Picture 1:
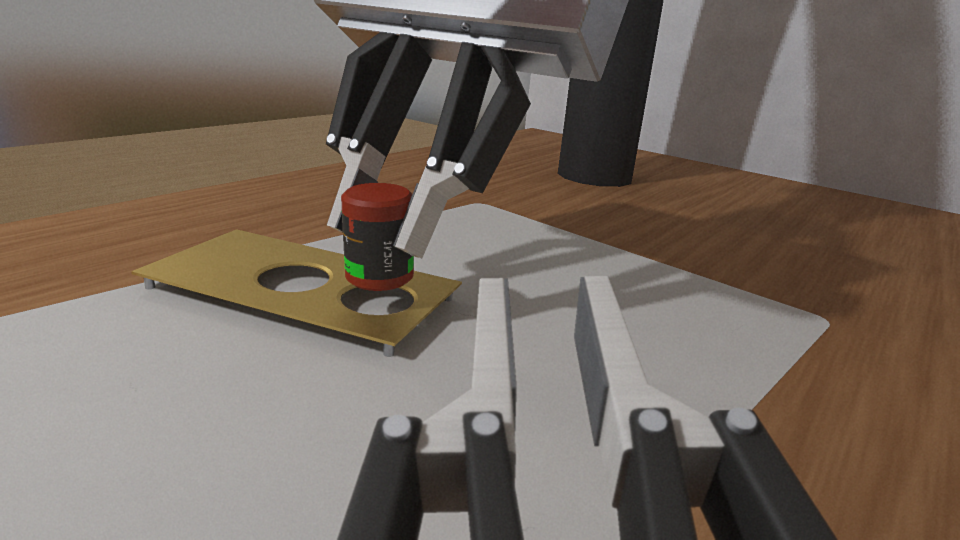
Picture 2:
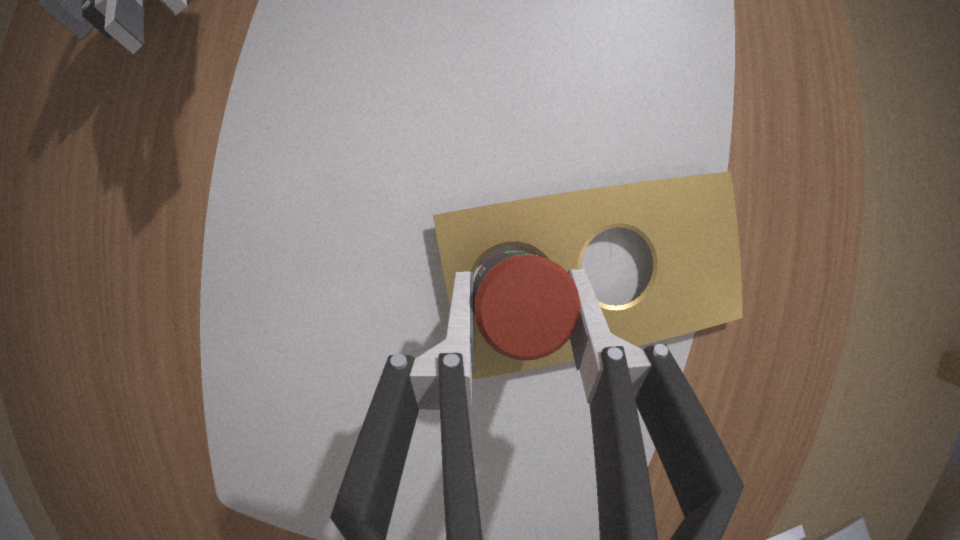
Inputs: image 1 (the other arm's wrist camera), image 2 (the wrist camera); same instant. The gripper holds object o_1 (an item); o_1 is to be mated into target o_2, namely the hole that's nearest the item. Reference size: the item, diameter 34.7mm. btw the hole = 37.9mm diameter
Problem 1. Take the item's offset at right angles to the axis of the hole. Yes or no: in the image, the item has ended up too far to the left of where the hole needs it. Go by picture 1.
No
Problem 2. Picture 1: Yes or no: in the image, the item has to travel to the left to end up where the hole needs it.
Yes
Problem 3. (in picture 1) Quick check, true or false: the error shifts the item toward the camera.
True
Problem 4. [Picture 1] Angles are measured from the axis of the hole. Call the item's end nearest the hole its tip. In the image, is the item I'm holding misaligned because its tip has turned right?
Yes
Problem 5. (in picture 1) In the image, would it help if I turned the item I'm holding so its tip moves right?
No
